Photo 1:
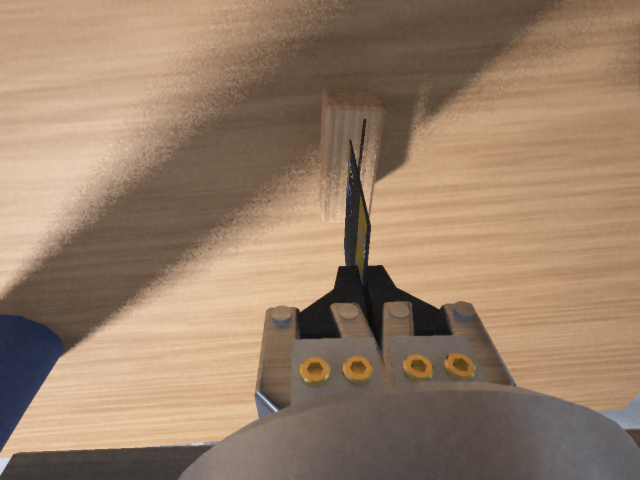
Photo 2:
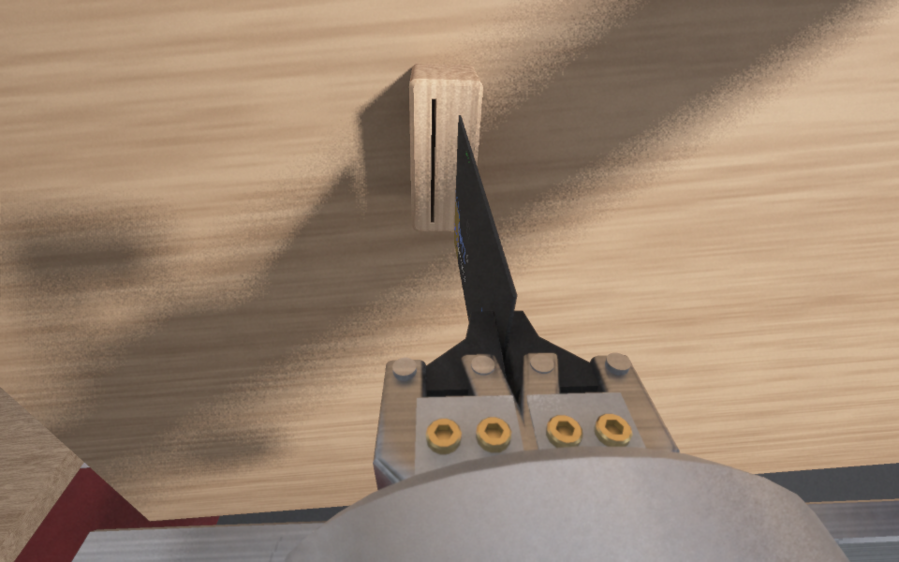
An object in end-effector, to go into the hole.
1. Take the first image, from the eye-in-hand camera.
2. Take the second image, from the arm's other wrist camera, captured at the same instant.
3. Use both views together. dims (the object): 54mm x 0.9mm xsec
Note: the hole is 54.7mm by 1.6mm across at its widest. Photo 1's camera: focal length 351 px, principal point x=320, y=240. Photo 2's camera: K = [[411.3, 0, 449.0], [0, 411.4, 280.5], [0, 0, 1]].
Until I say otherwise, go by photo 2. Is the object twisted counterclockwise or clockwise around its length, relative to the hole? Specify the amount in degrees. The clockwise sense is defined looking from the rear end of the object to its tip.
counterclockwise, 1°
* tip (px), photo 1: x=347, y=195
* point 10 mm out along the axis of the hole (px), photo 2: x=433, y=175
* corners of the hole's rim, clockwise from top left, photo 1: x=363, y=120, x=366, y=120, x=356, y=212, x=353, y=212
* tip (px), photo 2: x=457, y=185

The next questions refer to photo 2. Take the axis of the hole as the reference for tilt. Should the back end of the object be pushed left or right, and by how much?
Left, 3°
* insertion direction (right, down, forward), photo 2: [-0.04, -0.59, 0.80]
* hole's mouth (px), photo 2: x=433, y=166
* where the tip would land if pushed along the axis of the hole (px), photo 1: x=342, y=173
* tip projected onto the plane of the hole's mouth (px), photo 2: x=453, y=162

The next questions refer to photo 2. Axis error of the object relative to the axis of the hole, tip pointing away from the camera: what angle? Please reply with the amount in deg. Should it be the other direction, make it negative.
-8

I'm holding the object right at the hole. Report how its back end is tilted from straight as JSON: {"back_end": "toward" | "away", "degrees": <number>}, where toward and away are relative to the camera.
{"back_end": "away", "degrees": 8}

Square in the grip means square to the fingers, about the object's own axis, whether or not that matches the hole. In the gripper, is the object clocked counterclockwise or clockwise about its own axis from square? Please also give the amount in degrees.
0°
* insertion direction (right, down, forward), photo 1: [-0.04, -0.59, 0.80]
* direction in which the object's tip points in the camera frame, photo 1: [0.02, -0.49, 0.87]
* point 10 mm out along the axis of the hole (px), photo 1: x=361, y=178

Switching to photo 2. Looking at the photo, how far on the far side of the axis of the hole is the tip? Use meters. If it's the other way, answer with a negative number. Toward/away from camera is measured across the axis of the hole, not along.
-0.0011

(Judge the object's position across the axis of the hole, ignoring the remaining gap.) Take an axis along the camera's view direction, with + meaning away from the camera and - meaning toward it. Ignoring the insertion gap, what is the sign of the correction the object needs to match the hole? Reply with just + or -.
+
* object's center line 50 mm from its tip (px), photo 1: x=353, y=248
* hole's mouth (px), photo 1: x=359, y=170
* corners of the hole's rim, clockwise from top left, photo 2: x=431, y=101, x=435, y=101, x=434, y=221, x=430, y=221
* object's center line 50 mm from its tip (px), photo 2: x=476, y=273

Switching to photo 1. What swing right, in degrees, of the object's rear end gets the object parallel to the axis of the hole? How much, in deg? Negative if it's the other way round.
1
